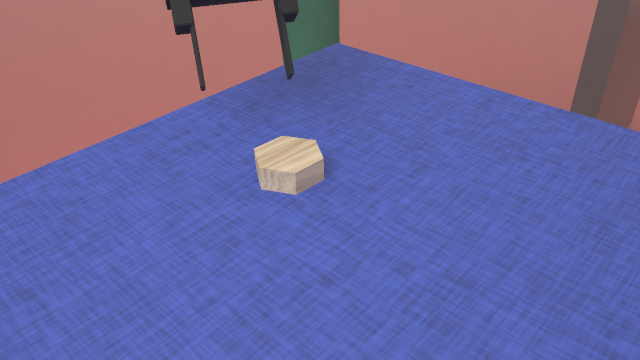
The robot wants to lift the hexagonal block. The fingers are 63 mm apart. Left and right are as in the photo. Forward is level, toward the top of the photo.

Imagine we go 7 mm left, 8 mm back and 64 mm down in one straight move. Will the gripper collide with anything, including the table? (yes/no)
yes
